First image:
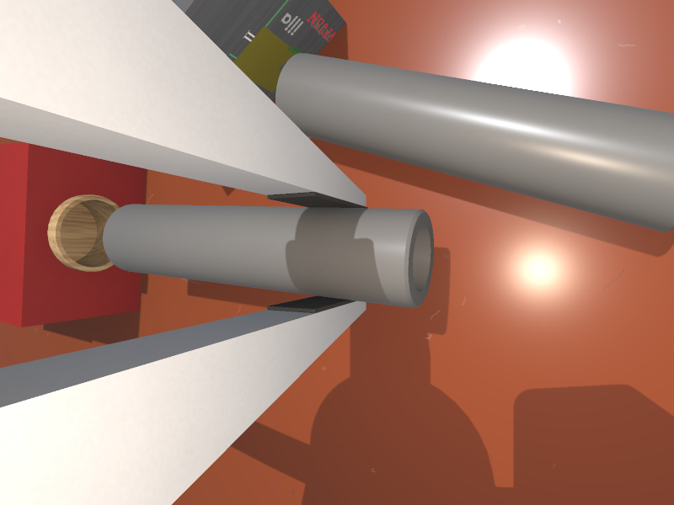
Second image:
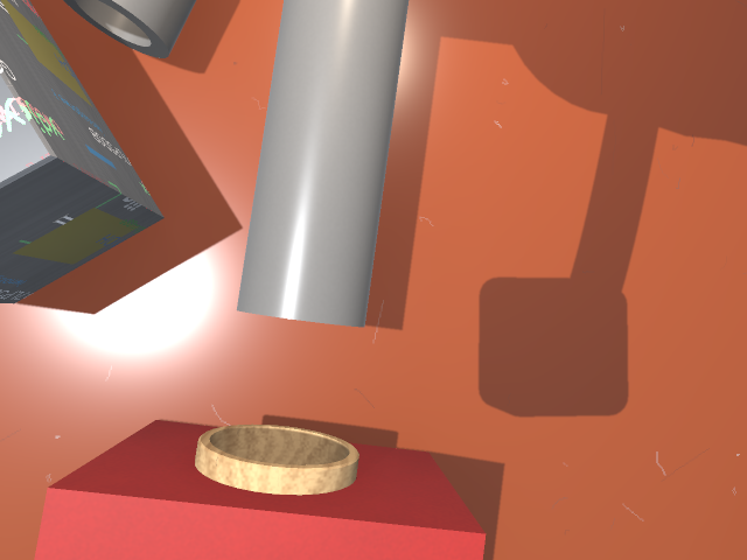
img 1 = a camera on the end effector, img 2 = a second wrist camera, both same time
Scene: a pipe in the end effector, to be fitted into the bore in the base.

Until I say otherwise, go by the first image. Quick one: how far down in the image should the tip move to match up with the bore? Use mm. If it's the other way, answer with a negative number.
-0.4
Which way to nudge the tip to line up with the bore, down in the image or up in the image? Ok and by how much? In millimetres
up, 0.4 mm
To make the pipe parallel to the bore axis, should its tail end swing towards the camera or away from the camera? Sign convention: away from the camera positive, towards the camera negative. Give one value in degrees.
0.3
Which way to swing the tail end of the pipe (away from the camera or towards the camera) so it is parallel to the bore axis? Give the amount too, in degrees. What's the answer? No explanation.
away, 0.3°
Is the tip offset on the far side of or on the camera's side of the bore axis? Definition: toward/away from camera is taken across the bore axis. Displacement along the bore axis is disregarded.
camera's side
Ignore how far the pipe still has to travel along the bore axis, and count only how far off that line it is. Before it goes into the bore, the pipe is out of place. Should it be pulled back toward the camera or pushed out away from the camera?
Pushed out
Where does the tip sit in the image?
(135, 238)
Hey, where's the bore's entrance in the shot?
(95, 233)
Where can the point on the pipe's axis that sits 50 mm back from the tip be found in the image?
(226, 244)
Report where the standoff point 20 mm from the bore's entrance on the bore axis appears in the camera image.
(124, 236)
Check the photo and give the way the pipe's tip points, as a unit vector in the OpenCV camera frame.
[-0.89, -0.06, 0.45]
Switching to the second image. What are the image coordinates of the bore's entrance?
(281, 443)
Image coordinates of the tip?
(301, 318)
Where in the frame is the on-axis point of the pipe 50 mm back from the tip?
(332, 103)
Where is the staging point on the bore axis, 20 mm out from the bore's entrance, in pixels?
(294, 353)
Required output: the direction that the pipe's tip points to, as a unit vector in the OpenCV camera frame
[-0.13, 0.99, -0.07]
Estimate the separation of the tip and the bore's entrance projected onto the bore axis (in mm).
27.9 mm
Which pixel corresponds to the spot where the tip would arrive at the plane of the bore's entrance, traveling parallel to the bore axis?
(282, 444)
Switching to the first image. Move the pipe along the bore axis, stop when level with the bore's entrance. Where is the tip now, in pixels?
(93, 234)
